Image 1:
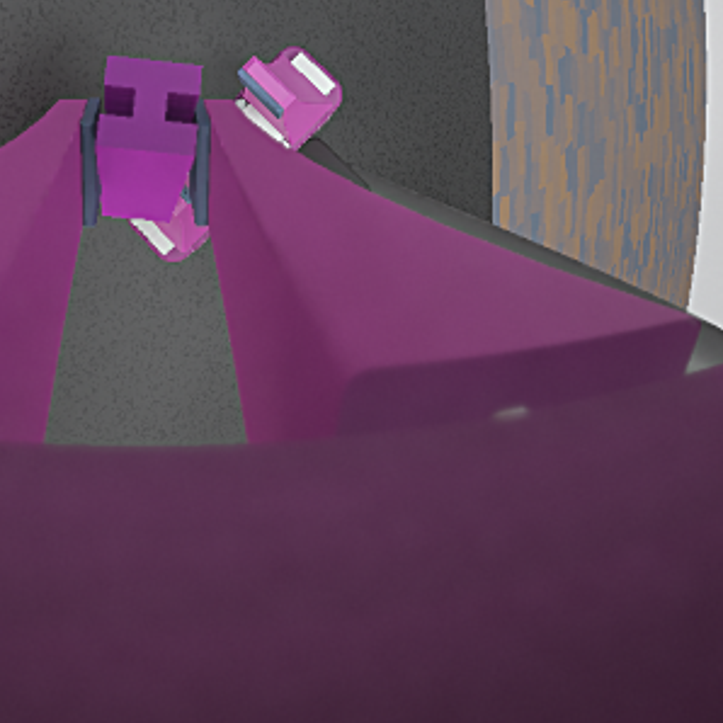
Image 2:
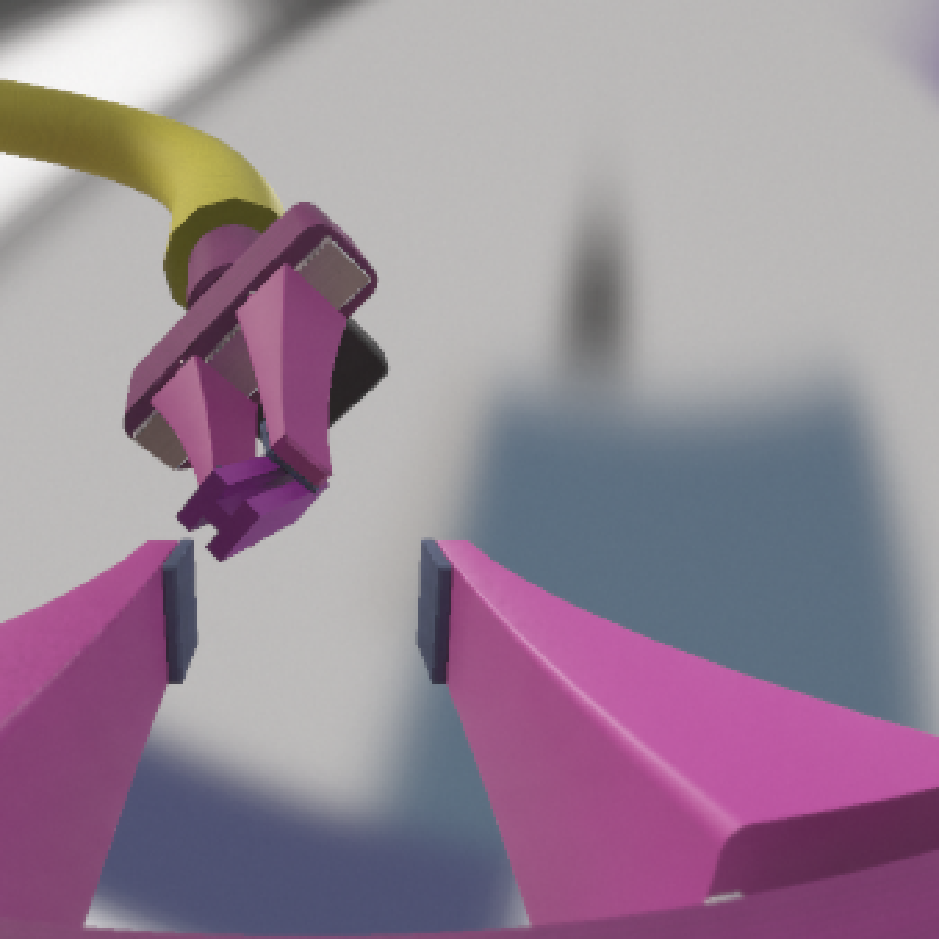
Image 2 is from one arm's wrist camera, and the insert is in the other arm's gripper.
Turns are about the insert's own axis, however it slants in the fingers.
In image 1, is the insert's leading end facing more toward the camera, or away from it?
away

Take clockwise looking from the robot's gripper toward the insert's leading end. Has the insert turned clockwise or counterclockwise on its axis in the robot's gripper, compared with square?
clockwise

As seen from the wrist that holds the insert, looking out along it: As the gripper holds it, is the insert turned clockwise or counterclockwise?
clockwise

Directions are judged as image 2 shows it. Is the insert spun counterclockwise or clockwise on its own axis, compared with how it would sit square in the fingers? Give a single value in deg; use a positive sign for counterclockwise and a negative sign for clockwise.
+6

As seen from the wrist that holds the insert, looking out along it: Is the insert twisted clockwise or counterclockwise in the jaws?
clockwise
